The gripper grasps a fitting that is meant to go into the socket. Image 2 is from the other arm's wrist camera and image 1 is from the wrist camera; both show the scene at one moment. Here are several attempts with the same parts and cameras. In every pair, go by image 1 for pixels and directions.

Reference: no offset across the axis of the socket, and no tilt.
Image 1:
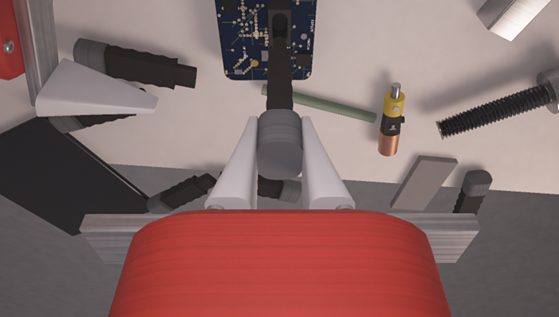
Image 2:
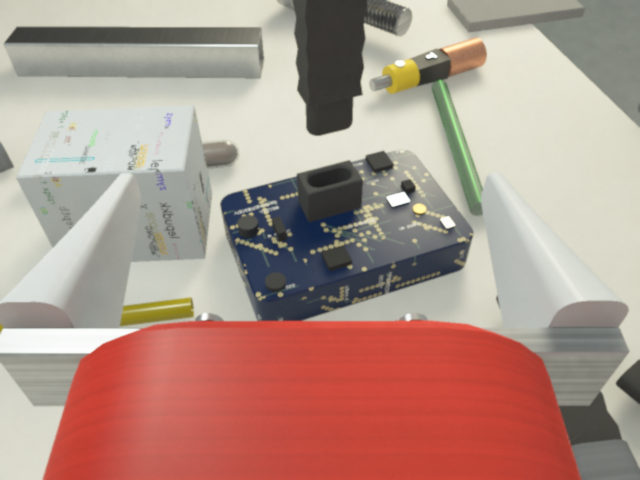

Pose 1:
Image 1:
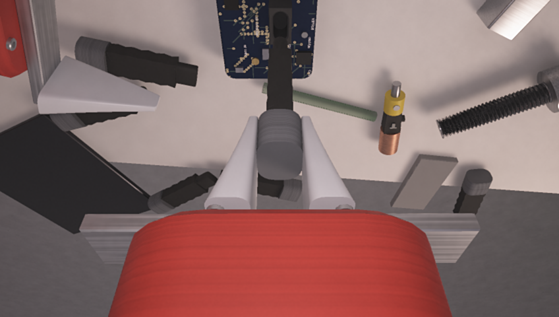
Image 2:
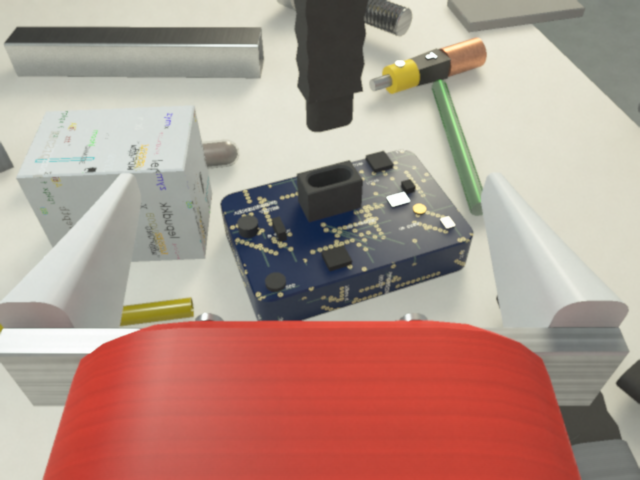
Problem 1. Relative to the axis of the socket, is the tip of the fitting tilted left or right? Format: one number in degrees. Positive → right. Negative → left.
0

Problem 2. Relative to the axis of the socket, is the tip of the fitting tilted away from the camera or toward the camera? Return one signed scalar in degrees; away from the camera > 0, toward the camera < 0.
0
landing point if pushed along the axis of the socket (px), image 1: (280, 27)
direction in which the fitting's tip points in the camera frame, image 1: [0.00, -0.74, 0.67]

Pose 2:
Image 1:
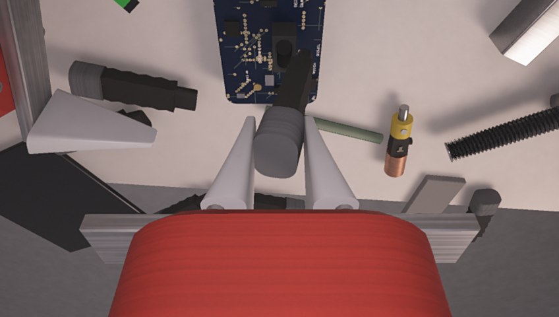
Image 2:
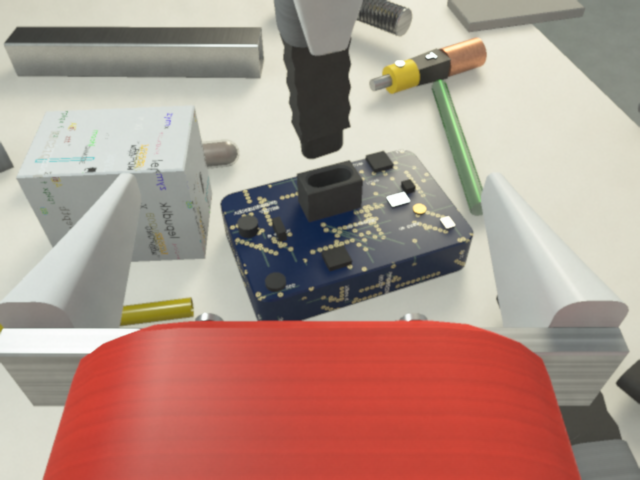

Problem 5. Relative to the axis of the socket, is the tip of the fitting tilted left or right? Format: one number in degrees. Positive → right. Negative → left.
11

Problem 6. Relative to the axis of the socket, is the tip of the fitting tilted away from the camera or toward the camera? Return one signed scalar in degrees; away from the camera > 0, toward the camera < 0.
7
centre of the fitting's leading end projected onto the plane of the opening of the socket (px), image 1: (304, 57)
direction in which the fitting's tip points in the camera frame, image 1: [0.20, -0.65, 0.73]

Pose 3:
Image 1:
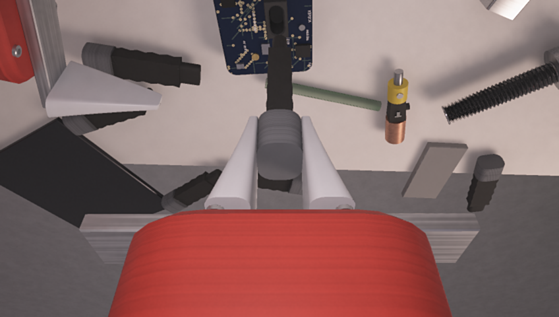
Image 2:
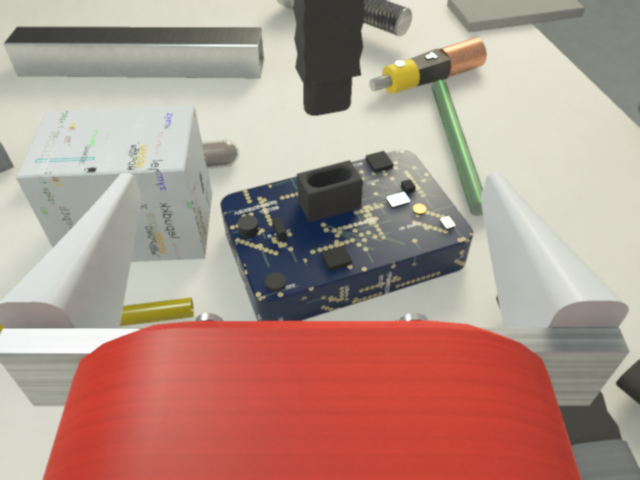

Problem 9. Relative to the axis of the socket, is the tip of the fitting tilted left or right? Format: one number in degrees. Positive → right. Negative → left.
0

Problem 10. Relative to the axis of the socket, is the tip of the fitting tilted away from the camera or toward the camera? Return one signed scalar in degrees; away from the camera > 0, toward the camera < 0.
-1
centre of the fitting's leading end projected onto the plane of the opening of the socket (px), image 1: (279, 20)
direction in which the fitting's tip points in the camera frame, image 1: [0.00, -0.75, 0.66]
